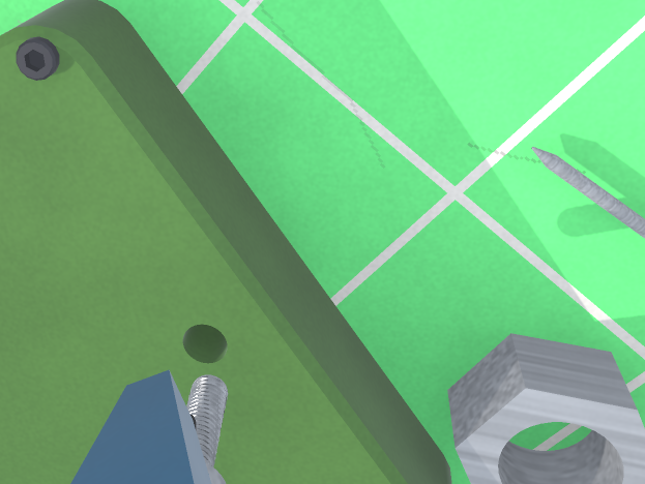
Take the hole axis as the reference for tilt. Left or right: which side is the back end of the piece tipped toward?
Right
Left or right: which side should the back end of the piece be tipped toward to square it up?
Left
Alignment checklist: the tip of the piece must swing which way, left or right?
right
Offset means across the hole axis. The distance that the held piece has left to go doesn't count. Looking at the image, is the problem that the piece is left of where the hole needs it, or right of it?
It's right of it.
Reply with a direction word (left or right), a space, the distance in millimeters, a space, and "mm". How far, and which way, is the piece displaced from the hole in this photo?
right 2.5 mm
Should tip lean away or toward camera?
toward
